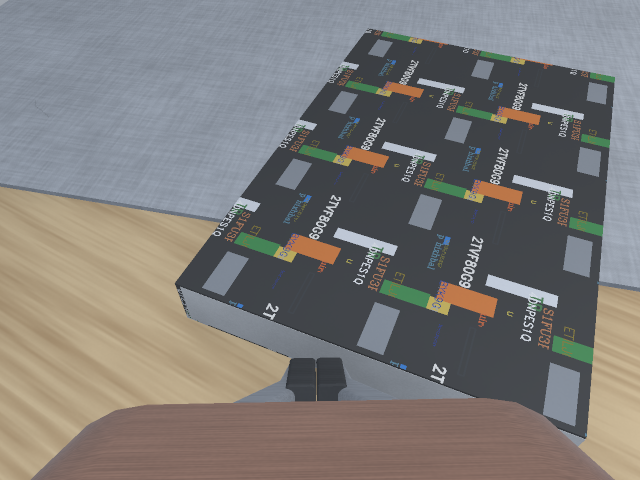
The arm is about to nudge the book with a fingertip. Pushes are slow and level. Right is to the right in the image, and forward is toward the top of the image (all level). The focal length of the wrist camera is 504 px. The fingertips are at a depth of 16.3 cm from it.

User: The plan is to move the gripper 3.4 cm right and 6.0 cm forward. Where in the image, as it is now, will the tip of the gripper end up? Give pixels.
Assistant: (401, 252)

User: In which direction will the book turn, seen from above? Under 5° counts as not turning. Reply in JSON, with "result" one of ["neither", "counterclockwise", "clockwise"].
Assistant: {"result": "neither"}
